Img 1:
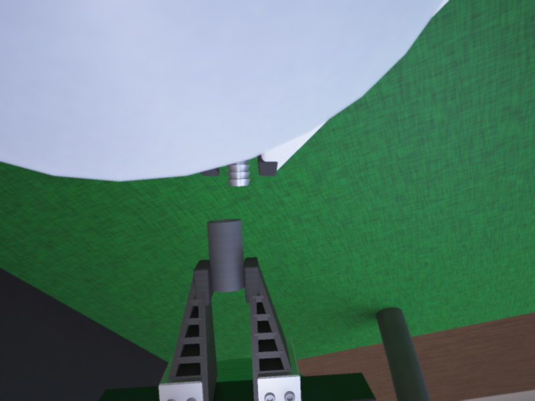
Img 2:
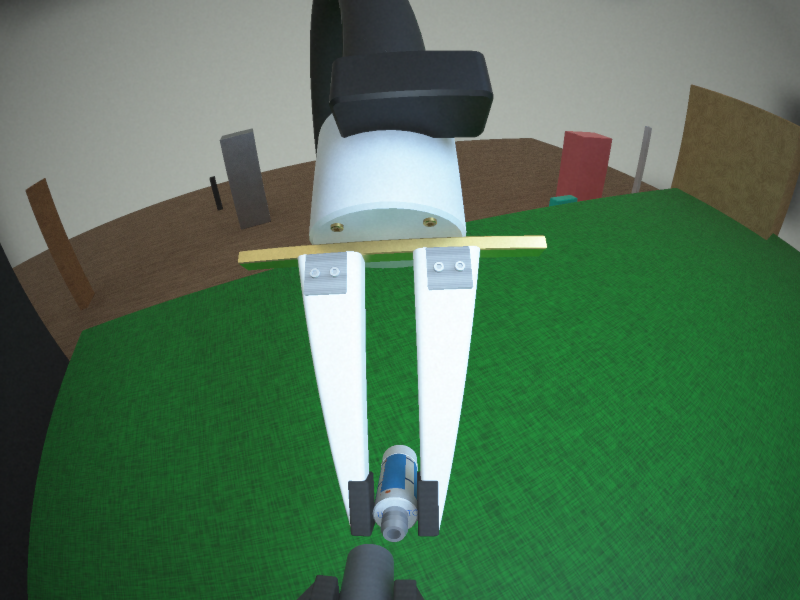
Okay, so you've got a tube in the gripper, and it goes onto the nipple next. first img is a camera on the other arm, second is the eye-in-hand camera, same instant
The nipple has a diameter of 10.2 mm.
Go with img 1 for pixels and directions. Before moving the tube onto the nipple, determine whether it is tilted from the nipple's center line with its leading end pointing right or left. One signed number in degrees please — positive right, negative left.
-3
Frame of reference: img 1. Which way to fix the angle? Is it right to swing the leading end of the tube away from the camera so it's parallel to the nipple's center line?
no
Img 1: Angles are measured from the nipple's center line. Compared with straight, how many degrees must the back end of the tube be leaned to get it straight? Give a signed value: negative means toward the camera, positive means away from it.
+5°
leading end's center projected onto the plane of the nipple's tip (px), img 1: (223, 185)
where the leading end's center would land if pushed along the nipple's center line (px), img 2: (374, 533)
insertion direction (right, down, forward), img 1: [-0.01, -1.00, -0.10]
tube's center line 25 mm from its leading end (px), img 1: (228, 277)
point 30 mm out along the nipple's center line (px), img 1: (240, 253)
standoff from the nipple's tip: 15 mm
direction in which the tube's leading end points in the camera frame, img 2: [-0.02, 0.08, 1.00]
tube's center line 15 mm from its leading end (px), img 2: (367, 589)
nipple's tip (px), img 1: (238, 185)
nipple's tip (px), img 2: (393, 534)
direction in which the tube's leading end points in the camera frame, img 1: [-0.07, -1.00, -0.02]
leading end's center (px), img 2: (370, 560)
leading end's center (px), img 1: (224, 220)
